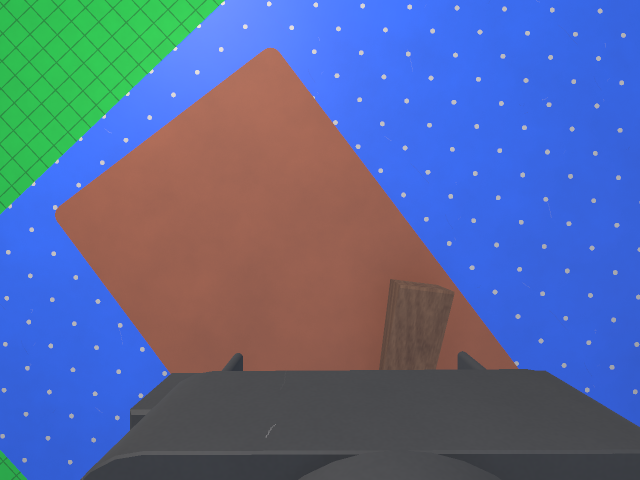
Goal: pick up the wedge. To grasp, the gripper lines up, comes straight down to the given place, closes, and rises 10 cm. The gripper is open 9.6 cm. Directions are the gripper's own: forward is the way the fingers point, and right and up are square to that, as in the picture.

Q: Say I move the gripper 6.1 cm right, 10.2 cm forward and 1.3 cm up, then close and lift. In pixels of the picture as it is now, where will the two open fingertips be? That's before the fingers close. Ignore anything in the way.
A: (357, 299) and (489, 297)

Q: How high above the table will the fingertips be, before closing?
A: 3.1 cm

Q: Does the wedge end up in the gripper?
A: Yes
